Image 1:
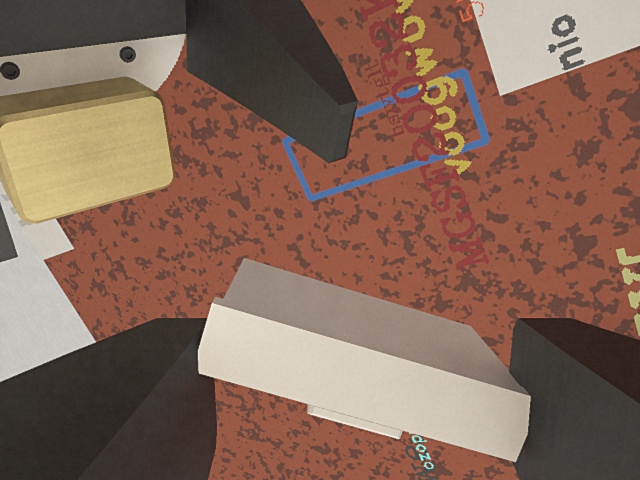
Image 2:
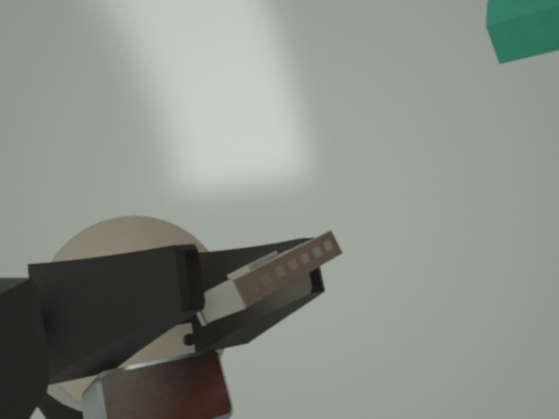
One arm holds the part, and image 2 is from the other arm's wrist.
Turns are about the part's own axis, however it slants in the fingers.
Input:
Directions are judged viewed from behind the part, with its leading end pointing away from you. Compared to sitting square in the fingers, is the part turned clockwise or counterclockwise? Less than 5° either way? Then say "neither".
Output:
Clockwise
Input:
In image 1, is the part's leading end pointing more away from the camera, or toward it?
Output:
Away
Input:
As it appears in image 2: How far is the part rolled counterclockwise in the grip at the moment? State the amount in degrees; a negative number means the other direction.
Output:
+18
